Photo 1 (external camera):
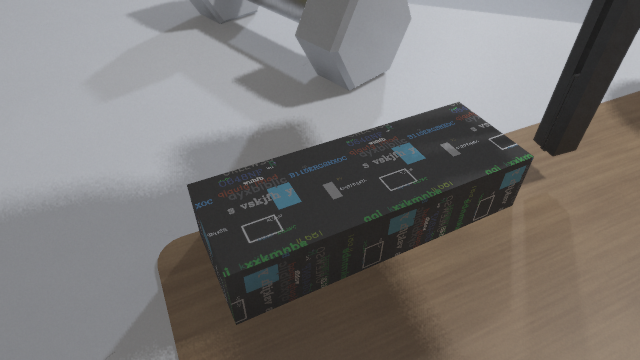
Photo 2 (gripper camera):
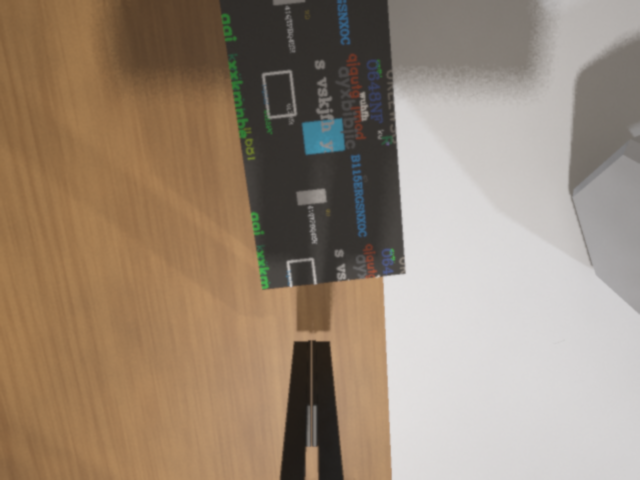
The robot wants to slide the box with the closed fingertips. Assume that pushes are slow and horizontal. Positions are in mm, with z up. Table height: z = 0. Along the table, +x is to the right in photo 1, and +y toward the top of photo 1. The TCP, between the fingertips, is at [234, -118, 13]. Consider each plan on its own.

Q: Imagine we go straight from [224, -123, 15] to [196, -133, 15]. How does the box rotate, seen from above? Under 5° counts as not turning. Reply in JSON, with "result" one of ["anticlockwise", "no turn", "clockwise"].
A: {"result": "no turn"}

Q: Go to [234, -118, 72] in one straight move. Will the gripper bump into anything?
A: No.
